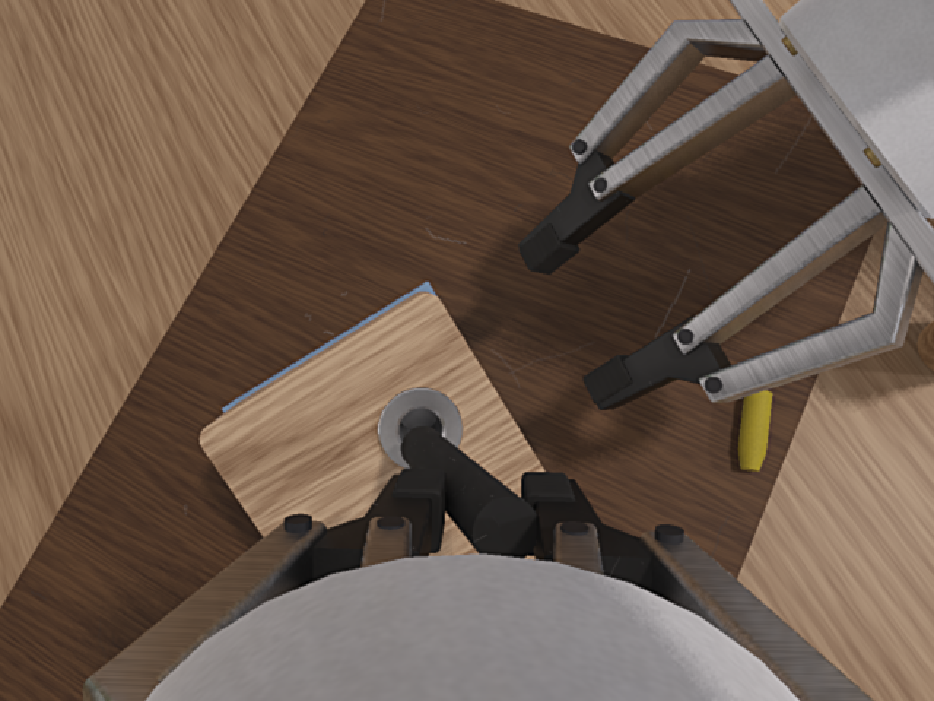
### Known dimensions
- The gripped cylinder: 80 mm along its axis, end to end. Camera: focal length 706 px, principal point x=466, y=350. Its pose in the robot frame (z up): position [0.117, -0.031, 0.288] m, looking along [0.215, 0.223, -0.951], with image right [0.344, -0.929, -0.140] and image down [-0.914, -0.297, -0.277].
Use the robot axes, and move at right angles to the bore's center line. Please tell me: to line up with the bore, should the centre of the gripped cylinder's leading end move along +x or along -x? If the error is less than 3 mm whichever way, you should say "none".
none
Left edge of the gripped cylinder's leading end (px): x=400, y=448

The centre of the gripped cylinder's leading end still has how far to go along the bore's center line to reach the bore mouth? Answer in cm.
Unclear when looking along the axis: probably 0.80 to 3.10 cm. A look from the side would help.
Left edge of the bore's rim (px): x=398, y=430
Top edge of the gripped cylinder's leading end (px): x=422, y=426
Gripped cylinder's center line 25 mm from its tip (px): x=440, y=466

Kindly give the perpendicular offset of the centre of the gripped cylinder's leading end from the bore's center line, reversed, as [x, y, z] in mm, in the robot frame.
[0.3, -0.2, 0.0]
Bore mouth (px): x=420, y=430
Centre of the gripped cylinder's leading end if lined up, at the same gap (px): x=423, y=446

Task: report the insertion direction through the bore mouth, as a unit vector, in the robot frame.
[0.27, 0.34, -0.90]

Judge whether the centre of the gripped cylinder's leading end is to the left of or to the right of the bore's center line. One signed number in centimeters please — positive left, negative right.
+0.03
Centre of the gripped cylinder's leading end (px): x=422, y=447

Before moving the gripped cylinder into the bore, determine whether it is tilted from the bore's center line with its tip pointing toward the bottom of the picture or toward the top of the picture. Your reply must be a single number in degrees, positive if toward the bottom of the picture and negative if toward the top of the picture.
+3

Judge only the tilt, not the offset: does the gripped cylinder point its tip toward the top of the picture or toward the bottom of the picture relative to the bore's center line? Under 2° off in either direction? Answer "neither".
Down

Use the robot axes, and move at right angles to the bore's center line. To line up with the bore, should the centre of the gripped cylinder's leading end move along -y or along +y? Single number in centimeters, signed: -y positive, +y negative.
+0.02
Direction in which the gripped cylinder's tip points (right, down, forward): [-0.25, -0.05, 0.97]
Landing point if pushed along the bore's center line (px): x=420, y=431
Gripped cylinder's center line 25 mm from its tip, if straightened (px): x=425, y=471
